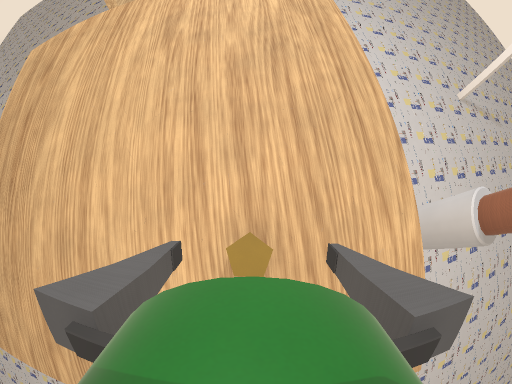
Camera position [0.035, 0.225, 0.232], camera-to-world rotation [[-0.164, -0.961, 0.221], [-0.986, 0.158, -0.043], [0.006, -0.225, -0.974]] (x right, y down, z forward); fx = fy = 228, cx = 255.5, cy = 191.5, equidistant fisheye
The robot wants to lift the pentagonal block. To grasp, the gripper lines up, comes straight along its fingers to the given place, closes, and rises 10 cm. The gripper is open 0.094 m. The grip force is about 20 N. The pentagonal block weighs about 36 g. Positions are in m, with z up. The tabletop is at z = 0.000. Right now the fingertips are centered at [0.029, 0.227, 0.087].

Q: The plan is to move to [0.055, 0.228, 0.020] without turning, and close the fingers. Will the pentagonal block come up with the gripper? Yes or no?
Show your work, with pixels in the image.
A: Open fingertips: [198, 221] and [298, 223]
Their height above the table: 0.020 m
Way in: clear.
The fingers overlap it by 0.021 m from their tips.
They meet a corner or a slope.
That's too steep for friction to hold.
Answer: No
